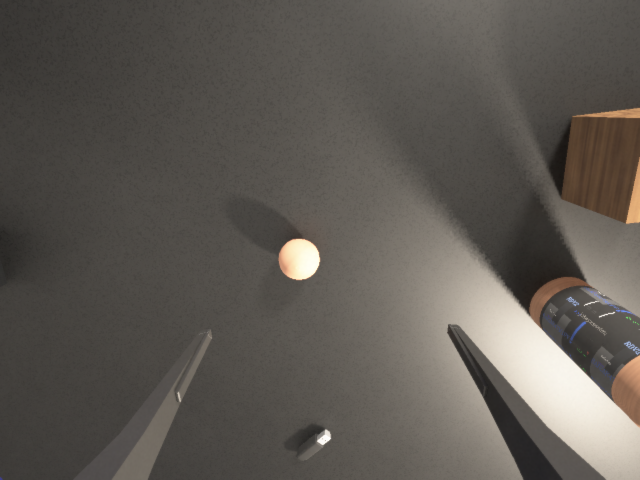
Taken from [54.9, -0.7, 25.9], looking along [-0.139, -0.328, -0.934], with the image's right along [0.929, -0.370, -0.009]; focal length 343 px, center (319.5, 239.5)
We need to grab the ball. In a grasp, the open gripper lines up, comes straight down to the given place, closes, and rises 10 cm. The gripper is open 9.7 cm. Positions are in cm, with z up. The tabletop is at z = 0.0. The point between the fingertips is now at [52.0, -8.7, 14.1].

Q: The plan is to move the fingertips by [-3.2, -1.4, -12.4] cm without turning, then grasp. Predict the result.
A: It's held firmly, and lifts cleanly.
